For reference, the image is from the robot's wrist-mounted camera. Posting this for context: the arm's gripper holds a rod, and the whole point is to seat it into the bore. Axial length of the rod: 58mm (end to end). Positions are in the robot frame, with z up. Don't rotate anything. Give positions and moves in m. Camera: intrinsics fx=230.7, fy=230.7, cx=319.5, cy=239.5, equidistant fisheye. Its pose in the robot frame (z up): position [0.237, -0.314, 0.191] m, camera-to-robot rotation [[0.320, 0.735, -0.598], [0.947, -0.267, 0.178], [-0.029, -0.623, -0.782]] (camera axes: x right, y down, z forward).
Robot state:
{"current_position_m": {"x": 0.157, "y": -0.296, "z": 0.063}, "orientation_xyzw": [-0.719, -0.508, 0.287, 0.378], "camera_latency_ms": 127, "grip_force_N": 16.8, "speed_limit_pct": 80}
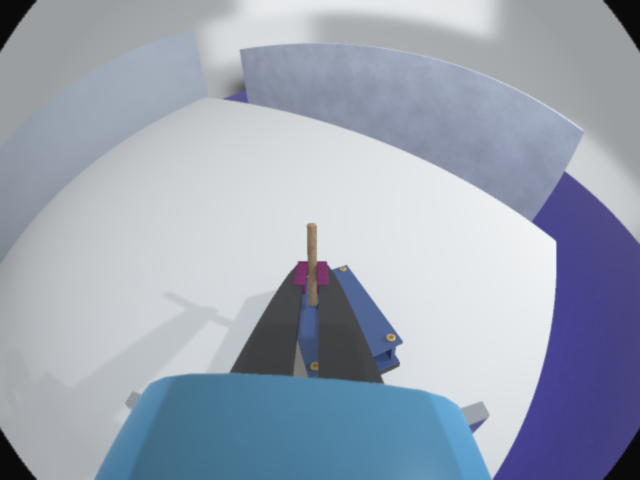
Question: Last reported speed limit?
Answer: 80%
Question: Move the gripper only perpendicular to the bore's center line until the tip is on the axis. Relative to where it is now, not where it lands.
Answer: {"x": 0.000, "y": 0.004, "z": 0.000}
